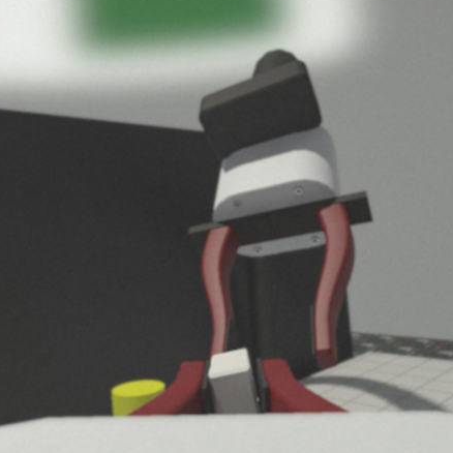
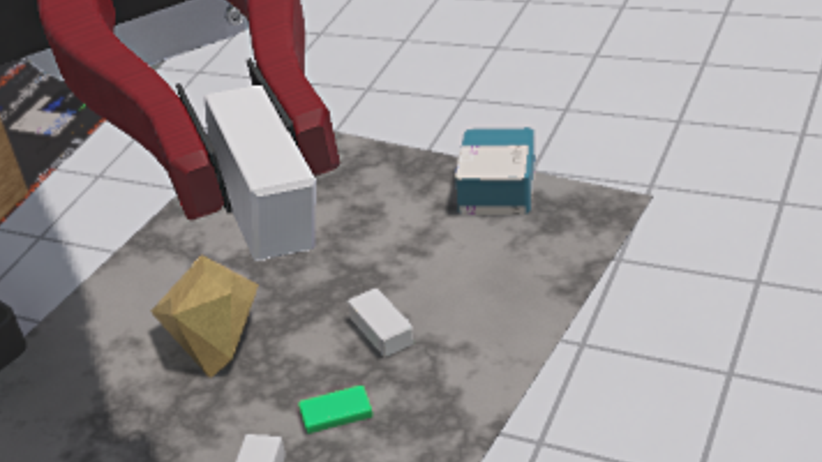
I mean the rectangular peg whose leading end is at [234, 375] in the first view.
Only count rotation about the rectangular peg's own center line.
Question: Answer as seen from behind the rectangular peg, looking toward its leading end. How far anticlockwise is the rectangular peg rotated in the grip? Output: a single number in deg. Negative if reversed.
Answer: 10
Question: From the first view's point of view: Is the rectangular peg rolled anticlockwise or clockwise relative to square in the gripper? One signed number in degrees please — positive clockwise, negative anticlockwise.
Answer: -10
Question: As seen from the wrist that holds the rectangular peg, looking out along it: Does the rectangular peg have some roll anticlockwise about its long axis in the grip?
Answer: Yes
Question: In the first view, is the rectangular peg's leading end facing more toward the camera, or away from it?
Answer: Away
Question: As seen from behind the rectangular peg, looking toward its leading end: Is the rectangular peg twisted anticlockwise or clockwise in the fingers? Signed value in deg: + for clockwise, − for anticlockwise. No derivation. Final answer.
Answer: -10
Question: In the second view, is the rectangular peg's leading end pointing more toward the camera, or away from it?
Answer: Toward
